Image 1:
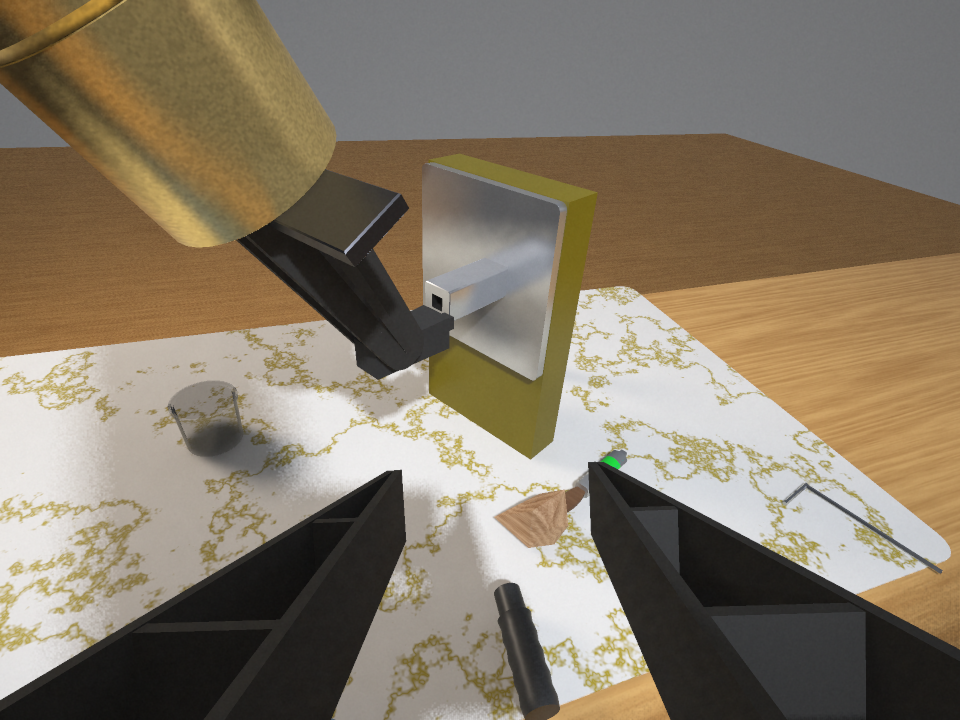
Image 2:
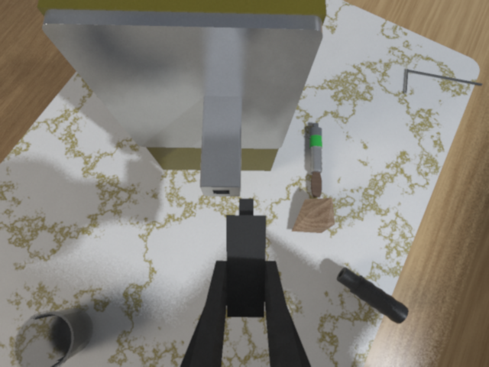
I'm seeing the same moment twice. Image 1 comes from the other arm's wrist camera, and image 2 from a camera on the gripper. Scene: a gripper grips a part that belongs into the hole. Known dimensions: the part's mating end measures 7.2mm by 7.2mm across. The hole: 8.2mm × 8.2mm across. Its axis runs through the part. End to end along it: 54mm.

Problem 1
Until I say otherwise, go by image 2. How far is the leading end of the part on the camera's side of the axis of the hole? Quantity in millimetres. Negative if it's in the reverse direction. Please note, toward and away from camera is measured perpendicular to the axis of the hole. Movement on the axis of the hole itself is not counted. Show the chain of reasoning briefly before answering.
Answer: Image 2: tip at [246, 199], hole at [221, 192]
Image 1: tip at [449, 320], hole at [436, 302]
Let g be the gap along the axis, d the offset away from image 2's camera, and s the offset to the right in image 2
s ≈ 12.6 mm
In image 2 it looks 3.7 mm out along the axis: 0.97 g + 0.24 d - 0.01 s = 3.7
In image 1 it looks 11.3 mm across the axis (down is positive): 0.79 d + 0.61 s = 11.3
Solving: g = 2.8 mm, d = 4.6 mm
Answer: -4.6
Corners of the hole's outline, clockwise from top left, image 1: [431, 293], [442, 298], [442, 311], [431, 306]
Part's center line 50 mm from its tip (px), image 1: [373, 355]
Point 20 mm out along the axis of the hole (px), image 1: [408, 314]
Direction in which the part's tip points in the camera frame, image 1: [0.68, -0.38, 0.63]
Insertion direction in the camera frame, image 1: [0.67, -0.39, 0.63]
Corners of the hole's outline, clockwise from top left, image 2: [212, 189], [229, 190], [229, 194], [213, 193]
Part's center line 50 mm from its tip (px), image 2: [245, 304]
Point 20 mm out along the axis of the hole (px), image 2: [220, 232]
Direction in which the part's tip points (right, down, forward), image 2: [0.01, -0.97, 0.26]
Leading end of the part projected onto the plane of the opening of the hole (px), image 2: [246, 194]
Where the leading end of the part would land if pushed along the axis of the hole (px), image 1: [453, 318]
